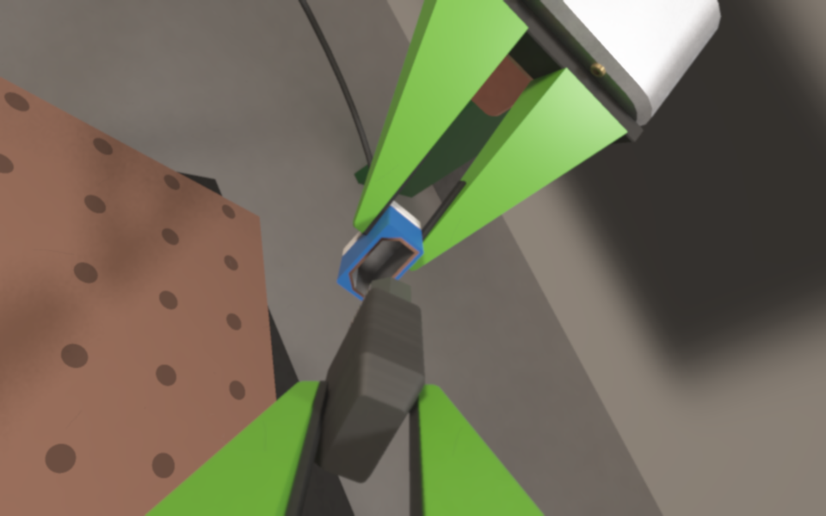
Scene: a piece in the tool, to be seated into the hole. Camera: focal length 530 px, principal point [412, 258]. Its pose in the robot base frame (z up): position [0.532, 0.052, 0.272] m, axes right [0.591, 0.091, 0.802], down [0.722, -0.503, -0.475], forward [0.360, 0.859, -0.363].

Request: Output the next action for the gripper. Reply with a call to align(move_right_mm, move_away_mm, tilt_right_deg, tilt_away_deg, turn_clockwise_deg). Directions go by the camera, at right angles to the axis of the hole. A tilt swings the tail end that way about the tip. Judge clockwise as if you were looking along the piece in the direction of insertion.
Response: align(0.0, -0.1, 1, 4, 15)
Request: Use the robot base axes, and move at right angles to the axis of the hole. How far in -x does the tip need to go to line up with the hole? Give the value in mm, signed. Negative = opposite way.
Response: 0.1
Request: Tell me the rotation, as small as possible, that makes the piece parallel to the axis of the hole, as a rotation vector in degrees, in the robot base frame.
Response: [2, 1, 4]
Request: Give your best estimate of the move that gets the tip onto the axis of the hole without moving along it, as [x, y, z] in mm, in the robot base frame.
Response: [-0.1, 0.0, 0.1]
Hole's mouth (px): [379, 267]
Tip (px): [376, 310]
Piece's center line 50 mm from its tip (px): [362, 436]
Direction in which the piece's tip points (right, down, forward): [-0.01, -0.36, 0.93]
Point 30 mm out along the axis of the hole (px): [376, 317]
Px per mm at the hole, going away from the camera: 2.9
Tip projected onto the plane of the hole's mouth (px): [379, 267]
